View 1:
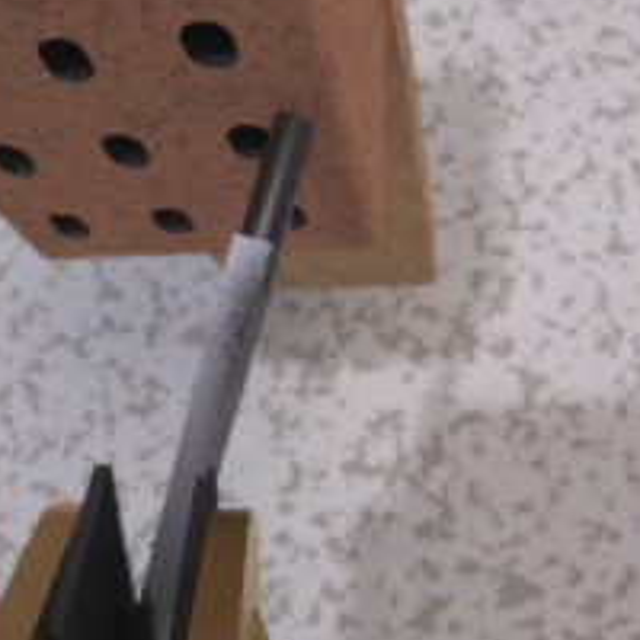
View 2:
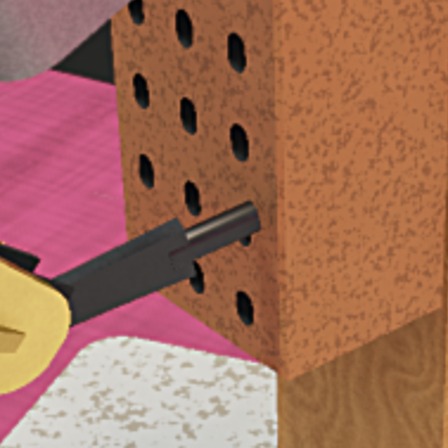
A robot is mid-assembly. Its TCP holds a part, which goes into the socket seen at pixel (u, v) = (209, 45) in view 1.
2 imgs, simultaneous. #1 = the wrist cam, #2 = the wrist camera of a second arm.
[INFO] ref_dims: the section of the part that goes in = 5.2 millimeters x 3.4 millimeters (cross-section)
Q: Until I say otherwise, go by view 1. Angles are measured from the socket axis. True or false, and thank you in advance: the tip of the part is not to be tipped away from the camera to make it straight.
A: False
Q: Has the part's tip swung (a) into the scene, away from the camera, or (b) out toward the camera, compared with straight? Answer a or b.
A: b
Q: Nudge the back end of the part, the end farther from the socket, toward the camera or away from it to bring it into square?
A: Toward the camera
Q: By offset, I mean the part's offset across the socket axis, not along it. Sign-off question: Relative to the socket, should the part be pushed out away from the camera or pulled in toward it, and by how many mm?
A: In toward the camera, 7.2 mm
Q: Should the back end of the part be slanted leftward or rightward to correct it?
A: It should be slanted rightward.
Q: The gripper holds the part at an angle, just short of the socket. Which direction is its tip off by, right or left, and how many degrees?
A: Right, 11 degrees
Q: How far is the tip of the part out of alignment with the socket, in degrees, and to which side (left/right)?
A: 11 degrees, right
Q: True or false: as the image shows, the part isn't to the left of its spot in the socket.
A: True
